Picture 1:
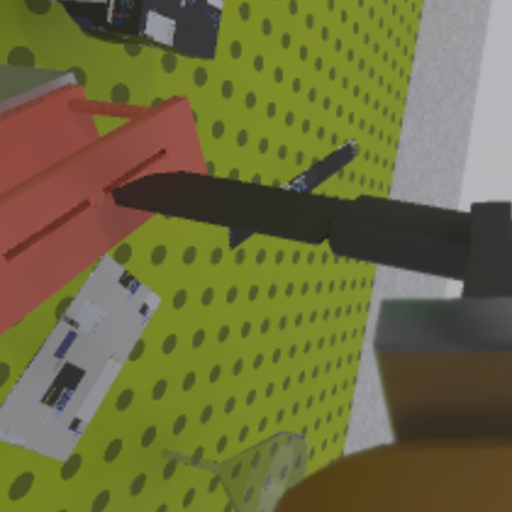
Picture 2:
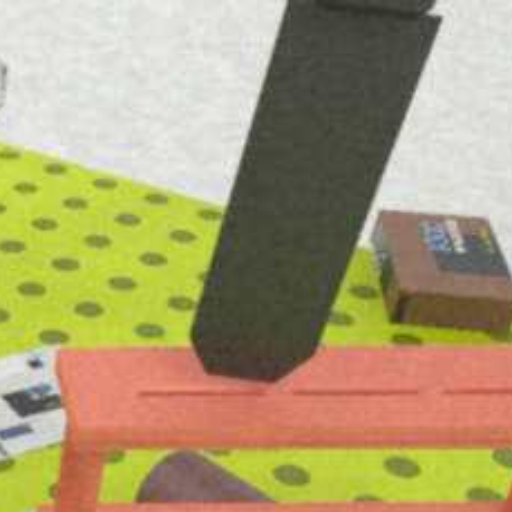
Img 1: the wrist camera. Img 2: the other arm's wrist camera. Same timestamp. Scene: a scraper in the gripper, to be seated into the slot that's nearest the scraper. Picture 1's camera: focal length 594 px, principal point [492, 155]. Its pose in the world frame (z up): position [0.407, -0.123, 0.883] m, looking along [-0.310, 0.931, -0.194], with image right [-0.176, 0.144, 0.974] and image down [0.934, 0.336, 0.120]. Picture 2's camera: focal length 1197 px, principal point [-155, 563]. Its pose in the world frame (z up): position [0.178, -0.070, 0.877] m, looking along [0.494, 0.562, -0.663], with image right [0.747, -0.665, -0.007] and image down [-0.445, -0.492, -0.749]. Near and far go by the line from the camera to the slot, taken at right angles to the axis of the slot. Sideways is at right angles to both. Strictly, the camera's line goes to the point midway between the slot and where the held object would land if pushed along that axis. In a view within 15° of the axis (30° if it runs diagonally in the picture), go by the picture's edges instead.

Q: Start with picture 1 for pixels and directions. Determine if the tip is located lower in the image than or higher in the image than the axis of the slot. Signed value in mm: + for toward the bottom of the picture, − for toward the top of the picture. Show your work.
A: Tip at [130, 183], slot at [139, 170]
Gap along the axis ≈ 2.9 mm
Pushed straight in, it lands at [122, 181]
Its miss has a component of 13.2 px toward the bottom of the picture
Scale that way ≈ 3.24 px/mm
Offset = 13.2 / 3.24 = 4.1 mm
Answer: 4.1

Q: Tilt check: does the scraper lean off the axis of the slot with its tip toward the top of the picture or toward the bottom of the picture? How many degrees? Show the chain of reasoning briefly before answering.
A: Tip at [130, 183]
50 mm back along its center line: [271, 209]
If it were straight, that would be at [278, 205]
The difference has a component of 4.8 px toward the bottom of the picture
At about 3.52 px/mm, that's 4.8 / 3.52 = 1.4 mm
Its back end leans asin(1.4 / 50) = 2° that way, so its tip points toward the top of the picture
Answer: 2° up

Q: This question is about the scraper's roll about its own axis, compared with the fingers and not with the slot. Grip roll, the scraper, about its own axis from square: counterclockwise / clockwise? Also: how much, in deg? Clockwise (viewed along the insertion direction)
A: 15° clockwise

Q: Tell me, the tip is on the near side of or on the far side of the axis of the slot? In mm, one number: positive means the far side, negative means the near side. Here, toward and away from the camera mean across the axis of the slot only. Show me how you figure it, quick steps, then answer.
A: Picture 1: tip at [130, 183], slot at [139, 170]
Picture 2: tip at [240, 378], slot at [203, 390]
Let g be the gap along the axis, d the offset away from picture 1's camera, and s the offset downward in picture 1
s ≈ 4.1 mm
In picture 1 it looks -1.6 mm out along the axis: 0.75 g + 0.66 d - 0.01 s = -1.6
In picture 2 it looks 6.6 mm across the axis (right is positive): -0.95 d + 0.31 s = 6.6
Solving: g = 2.9 mm, d = -5.6 mm
Answer: -5.6

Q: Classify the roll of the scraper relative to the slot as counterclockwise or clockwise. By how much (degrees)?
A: 9° clockwise

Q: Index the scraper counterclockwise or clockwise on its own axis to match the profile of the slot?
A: counterclockwise

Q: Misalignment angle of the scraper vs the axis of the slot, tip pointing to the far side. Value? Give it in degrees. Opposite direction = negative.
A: 4

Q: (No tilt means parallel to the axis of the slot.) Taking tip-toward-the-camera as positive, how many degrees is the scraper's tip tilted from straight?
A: -4 degrees

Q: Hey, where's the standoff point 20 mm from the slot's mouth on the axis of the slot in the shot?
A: [194, 178]

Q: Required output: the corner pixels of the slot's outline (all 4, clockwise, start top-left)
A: [105, 189], [167, 148], [168, 154], [107, 196]

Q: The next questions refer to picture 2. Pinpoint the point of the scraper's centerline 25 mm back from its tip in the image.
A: [276, 269]

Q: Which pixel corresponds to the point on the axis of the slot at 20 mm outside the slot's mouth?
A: [222, 304]

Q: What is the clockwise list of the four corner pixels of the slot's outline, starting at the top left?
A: [139, 387], [265, 386], [268, 393], [141, 393]

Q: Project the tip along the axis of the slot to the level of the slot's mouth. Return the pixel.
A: [237, 390]

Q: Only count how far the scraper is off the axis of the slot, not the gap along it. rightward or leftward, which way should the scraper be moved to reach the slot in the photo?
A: leftward

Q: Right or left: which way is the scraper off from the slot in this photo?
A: It's off to the right.
